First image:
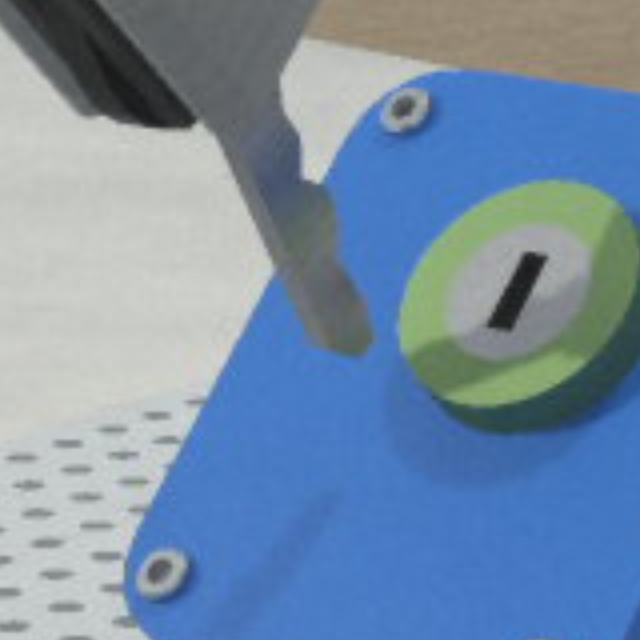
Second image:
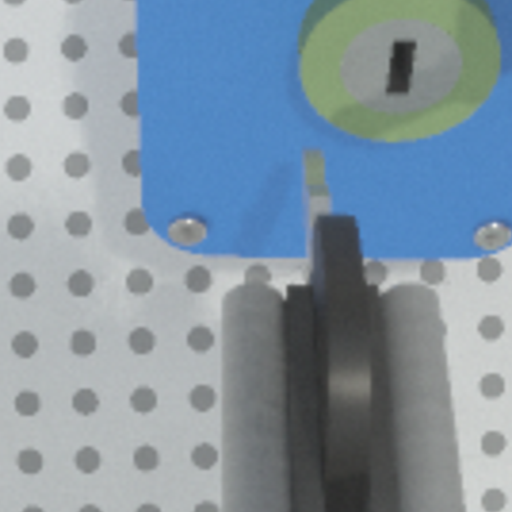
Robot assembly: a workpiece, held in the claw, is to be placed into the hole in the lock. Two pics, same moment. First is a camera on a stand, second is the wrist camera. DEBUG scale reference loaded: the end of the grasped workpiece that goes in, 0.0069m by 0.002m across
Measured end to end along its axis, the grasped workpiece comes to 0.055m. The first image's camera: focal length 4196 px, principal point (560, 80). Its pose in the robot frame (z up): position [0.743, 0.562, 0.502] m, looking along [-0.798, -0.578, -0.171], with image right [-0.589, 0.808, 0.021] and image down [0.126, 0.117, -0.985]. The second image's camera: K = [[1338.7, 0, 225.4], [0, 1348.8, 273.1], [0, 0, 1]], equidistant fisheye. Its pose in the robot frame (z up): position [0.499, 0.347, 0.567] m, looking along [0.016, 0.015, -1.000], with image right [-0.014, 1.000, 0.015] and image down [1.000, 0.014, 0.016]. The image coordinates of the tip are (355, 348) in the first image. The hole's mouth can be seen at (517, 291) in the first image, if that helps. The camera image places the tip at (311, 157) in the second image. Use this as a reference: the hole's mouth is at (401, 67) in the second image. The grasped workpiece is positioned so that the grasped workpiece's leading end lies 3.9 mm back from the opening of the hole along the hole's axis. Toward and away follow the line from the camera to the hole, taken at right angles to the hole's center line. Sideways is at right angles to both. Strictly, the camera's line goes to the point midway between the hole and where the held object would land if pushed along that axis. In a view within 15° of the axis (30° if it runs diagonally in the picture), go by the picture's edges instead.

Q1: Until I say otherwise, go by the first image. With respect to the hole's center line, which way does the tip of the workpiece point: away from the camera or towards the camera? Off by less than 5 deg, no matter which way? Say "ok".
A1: towards
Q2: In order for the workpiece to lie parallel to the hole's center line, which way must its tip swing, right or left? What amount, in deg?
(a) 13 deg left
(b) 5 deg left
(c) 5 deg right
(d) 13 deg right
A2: d
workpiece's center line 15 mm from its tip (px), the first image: (292, 205)
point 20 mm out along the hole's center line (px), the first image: (405, 151)
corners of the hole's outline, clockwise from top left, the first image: (524, 251), (549, 255), (511, 332), (486, 327)
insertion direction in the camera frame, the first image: [0.42, 0.57, 0.70]
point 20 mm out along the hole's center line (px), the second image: (420, 203)
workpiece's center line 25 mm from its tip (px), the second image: (324, 283)
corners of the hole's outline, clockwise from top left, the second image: (393, 39), (416, 40), (408, 93), (385, 93)
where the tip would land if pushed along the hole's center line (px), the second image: (310, 132)
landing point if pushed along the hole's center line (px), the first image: (377, 374)
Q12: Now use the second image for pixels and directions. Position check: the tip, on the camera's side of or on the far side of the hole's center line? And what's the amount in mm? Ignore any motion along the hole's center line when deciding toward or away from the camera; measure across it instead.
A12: far side, 7.9 mm
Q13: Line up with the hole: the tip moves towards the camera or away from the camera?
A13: towards
